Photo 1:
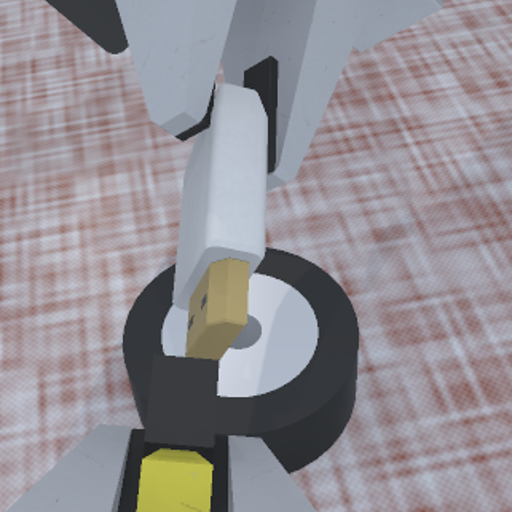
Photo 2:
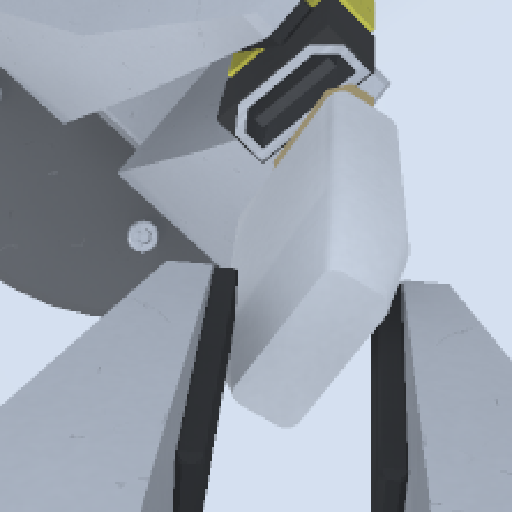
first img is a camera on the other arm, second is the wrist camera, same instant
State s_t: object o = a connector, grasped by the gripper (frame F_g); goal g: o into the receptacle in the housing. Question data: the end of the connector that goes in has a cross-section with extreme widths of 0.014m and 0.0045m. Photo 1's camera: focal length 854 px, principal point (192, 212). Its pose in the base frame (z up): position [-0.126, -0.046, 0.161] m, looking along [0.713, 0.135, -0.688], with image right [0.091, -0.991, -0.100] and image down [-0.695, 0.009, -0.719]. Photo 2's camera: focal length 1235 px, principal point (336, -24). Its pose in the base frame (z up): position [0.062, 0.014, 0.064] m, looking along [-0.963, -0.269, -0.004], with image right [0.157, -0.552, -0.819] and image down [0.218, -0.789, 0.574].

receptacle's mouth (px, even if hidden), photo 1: (184, 384)
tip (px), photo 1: (212, 345)
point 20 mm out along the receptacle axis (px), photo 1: (196, 242)
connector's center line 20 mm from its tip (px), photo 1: (220, 214)
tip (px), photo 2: (318, 134)
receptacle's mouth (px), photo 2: (294, 96)
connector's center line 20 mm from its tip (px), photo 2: (314, 232)
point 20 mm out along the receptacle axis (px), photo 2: (282, 189)
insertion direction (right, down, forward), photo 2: [0.03, -0.35, 0.94]
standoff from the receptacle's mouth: 0.0058 m
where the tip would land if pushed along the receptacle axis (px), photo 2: (320, 110)
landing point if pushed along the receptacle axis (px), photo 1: (209, 389)

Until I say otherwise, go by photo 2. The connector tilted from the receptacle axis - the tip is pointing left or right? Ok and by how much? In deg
1.2° left

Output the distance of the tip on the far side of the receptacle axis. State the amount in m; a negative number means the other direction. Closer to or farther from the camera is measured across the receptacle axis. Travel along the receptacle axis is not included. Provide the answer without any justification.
+0.0013

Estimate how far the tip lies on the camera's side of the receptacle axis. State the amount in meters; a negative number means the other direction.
-0.0013

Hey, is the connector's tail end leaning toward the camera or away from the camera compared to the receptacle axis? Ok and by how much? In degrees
1.9° toward

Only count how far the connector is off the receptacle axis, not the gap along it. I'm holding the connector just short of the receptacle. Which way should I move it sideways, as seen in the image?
Left.

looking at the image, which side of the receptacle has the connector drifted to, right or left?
right

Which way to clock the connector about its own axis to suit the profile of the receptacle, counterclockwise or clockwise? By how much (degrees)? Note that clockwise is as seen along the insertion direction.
13.1° clockwise

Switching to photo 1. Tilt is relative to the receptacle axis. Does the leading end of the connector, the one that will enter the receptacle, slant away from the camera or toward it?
toward

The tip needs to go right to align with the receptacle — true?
no

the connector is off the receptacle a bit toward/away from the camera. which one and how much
away, 1.0 mm

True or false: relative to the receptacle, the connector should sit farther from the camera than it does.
False
